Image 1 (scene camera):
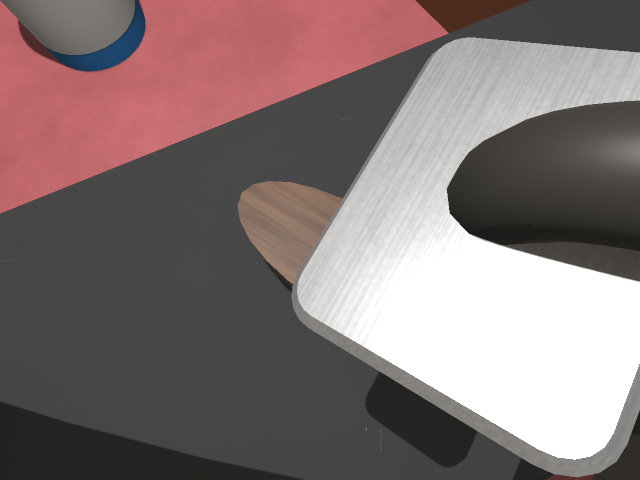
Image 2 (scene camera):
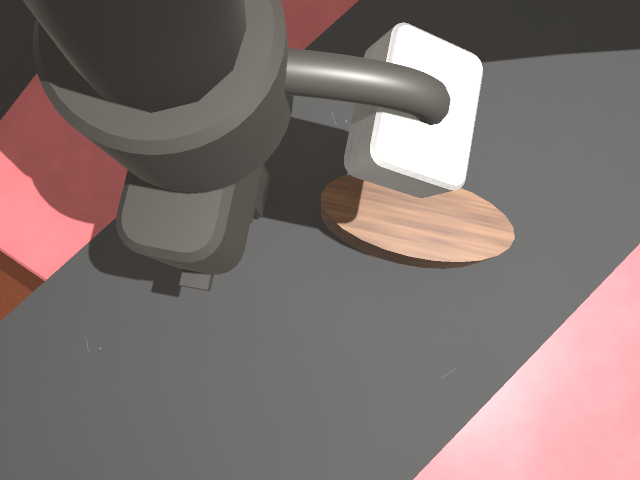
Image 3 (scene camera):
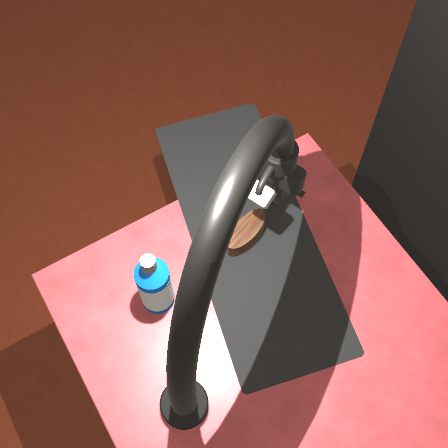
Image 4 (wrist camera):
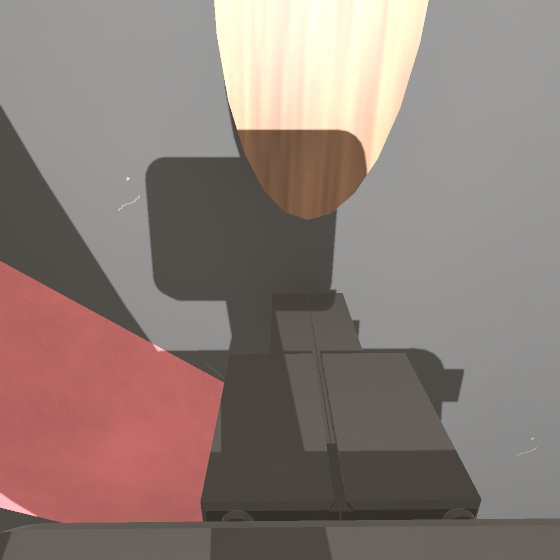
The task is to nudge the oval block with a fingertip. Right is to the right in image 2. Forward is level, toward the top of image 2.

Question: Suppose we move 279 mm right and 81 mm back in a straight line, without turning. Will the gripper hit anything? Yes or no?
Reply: Yes
